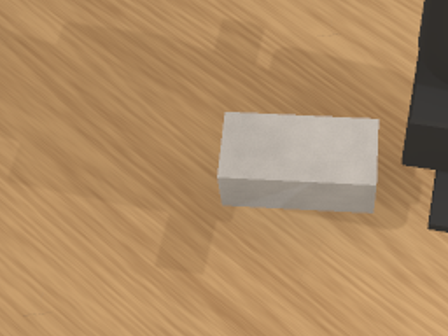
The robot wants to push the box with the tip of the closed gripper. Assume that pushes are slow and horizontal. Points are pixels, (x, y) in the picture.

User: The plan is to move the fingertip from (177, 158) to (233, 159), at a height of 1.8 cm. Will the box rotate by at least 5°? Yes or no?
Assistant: No
